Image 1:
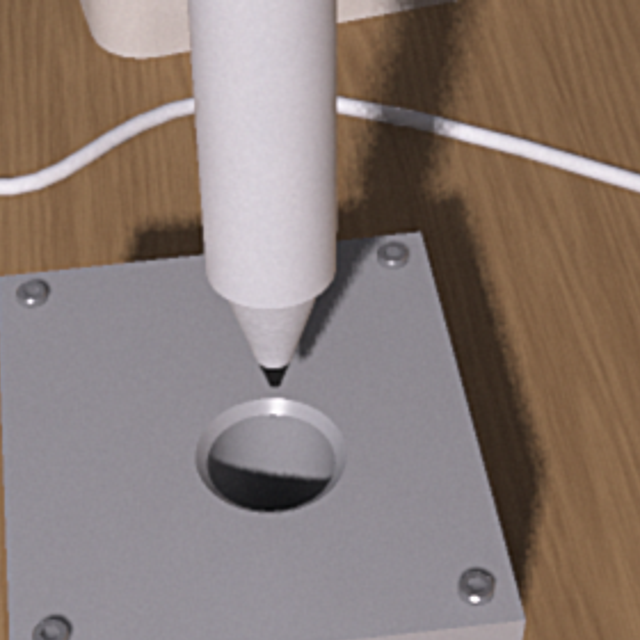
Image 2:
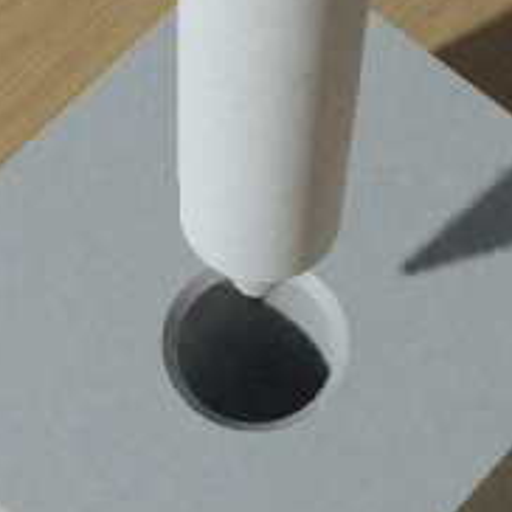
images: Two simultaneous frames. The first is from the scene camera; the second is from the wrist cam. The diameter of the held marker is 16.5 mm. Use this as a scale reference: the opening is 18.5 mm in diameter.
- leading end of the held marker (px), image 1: [275, 383]
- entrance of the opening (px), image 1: [270, 454]
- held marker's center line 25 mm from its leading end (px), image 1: [270, 235]
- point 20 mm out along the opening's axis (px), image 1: [268, 356]
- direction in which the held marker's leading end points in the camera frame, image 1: [0.05, 0.66, 0.75]
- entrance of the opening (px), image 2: [255, 341]
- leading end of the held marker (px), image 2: [255, 296]
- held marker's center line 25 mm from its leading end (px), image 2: [262, 185]
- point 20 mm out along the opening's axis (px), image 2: [252, 271]
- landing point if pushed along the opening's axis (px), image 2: [257, 348]
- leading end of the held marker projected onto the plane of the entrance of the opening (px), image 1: [276, 456]

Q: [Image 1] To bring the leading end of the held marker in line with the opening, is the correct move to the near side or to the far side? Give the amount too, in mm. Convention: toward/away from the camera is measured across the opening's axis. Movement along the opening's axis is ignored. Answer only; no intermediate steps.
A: 0 mm

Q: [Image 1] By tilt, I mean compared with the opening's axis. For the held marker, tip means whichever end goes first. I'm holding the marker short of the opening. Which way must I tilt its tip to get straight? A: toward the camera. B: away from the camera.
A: B

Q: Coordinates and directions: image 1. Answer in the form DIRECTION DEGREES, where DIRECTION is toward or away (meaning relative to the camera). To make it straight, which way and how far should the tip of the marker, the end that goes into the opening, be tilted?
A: away 4

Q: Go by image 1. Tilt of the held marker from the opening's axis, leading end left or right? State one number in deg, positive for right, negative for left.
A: 0

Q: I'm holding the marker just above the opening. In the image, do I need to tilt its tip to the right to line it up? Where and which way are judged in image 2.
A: Yes
